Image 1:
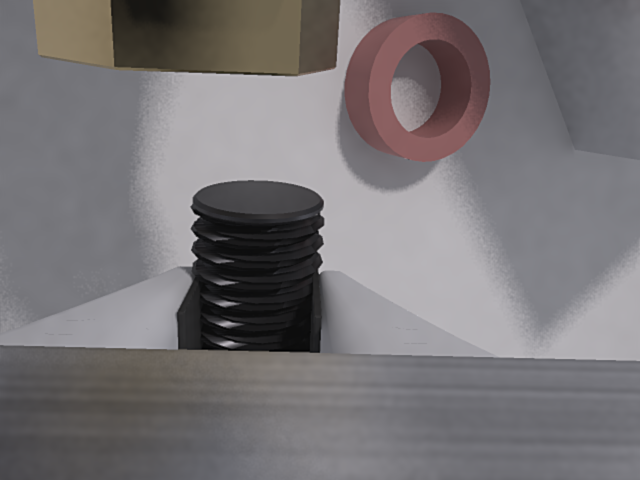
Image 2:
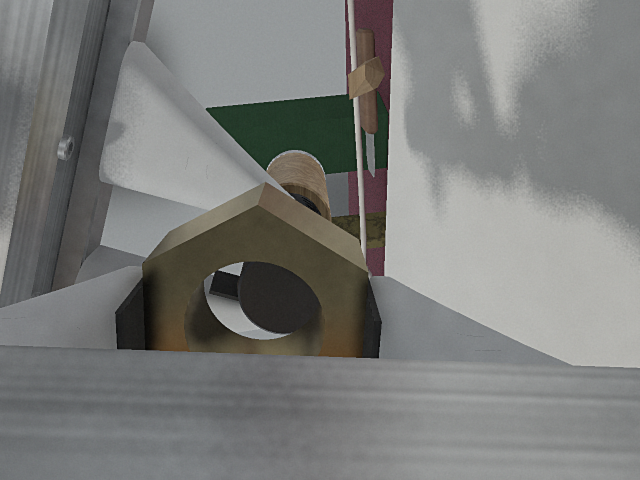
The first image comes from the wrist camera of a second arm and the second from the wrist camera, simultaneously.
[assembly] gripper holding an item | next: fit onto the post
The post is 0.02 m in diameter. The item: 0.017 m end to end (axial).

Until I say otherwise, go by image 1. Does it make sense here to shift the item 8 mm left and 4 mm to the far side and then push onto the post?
Not yet. That move goes the wrong way. Shift the item 8 mm right and 4 mm to the far side. Then push it straight on.
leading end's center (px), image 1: [197, 63]
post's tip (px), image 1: [259, 195]
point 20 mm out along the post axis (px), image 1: [262, 52]
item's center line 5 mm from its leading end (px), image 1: [197, 21]
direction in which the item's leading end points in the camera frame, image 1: [-0.05, 0.94, 0.33]
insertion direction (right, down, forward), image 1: [-0.05, 0.94, 0.33]
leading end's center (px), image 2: [263, 285]
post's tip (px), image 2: [283, 293]
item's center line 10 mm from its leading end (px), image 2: [258, 308]
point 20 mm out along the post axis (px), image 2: [278, 336]
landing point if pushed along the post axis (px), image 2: [269, 253]
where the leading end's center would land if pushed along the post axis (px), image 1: [199, 202]
